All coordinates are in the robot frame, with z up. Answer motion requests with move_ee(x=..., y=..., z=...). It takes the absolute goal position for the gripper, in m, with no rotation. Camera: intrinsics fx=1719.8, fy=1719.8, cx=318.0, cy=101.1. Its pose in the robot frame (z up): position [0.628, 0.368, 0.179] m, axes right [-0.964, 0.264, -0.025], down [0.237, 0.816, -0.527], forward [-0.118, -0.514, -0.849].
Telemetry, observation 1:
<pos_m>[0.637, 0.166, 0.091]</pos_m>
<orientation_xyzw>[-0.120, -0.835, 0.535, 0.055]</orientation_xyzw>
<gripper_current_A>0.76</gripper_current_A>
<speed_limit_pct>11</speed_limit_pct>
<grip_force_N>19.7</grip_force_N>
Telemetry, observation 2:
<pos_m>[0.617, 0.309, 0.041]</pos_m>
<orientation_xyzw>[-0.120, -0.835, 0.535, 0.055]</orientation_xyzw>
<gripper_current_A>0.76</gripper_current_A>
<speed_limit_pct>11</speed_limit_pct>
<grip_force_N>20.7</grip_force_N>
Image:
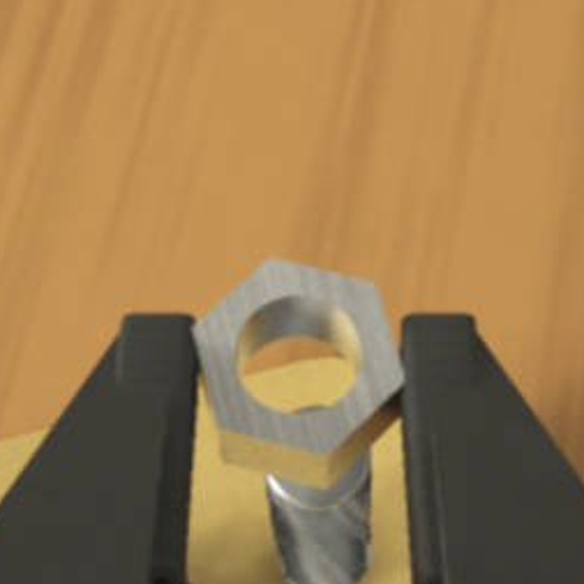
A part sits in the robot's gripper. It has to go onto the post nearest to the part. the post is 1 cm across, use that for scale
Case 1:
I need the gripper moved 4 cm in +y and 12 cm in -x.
move_ee(x=0.497, y=0.349, z=0.041)

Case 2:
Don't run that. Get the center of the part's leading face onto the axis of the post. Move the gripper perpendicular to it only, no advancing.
move_ee(x=0.617, y=0.313, z=0.041)
